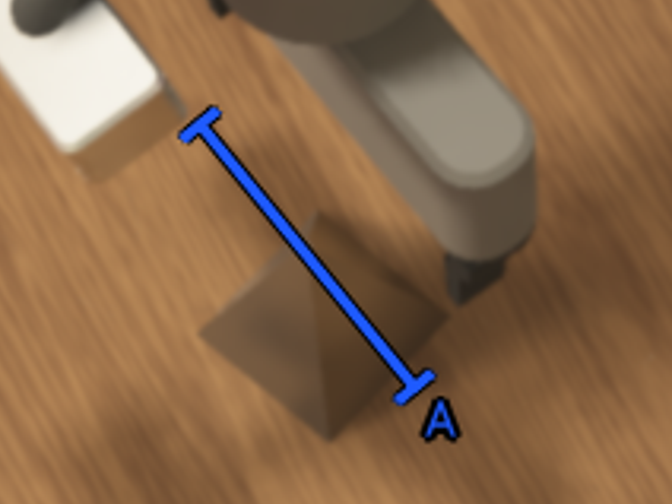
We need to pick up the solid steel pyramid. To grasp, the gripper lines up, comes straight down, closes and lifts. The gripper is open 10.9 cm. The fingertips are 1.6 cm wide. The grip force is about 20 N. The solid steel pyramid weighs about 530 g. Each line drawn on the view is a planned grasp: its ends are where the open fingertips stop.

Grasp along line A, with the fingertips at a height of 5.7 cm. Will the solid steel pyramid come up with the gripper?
No
